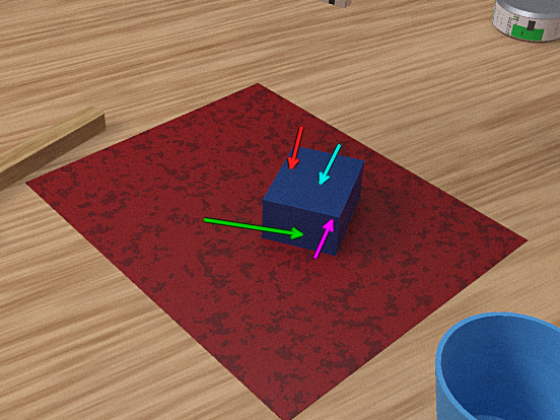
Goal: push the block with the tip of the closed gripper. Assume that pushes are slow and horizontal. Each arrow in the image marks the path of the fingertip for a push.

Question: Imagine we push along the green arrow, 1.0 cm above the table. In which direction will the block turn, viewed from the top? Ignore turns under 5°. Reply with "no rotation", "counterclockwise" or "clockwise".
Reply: counterclockwise
